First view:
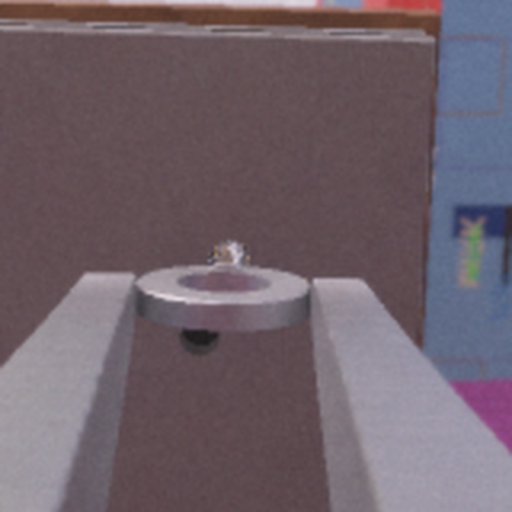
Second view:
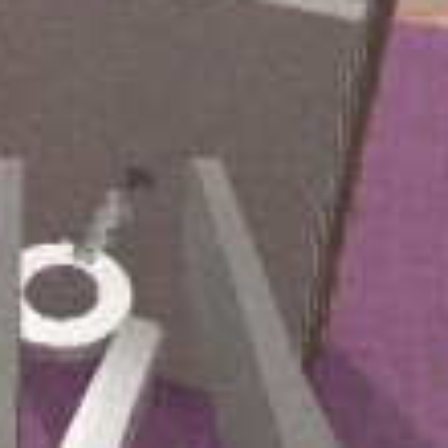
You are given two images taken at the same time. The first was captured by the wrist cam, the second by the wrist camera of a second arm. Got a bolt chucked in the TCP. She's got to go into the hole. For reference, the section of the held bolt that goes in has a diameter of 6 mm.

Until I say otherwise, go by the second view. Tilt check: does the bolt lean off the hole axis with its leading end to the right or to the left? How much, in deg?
Right, 1.8°
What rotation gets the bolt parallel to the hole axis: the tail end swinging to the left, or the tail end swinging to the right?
Right
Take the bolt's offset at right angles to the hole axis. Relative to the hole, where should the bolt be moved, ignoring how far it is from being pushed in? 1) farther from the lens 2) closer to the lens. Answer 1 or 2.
1
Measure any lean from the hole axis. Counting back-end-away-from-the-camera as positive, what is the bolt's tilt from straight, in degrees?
-2.7 degrees
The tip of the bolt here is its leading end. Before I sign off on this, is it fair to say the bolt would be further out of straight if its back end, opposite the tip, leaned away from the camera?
No
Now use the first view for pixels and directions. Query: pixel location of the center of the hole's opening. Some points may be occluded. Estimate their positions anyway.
[199, 337]
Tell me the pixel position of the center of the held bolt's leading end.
[229, 260]
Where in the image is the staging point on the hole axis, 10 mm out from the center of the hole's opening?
[197, 355]
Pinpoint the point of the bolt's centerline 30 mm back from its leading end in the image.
[221, 307]
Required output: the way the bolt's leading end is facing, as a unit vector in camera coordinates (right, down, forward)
[0.01, -0.17, 0.99]
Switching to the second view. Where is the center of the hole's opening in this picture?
[138, 180]
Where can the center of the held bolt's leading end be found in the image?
[116, 206]
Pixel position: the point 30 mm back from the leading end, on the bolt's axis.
[45, 326]
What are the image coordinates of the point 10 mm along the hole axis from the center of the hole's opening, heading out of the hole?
[121, 214]
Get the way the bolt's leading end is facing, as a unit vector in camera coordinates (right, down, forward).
[0.42, -0.57, 0.71]
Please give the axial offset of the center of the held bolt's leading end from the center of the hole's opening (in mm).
26.9 mm
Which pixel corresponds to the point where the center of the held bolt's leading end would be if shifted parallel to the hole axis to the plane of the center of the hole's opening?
[167, 111]
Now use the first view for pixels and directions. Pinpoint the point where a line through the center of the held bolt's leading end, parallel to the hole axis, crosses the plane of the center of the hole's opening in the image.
[232, 219]
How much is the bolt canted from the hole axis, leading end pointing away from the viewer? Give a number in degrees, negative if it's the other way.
3.0
